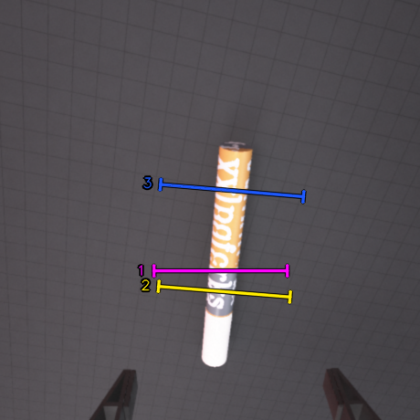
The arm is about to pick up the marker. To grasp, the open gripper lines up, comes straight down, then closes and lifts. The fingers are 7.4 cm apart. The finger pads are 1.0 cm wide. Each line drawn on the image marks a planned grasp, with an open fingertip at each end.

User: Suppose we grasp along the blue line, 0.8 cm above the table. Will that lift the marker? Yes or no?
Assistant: Yes
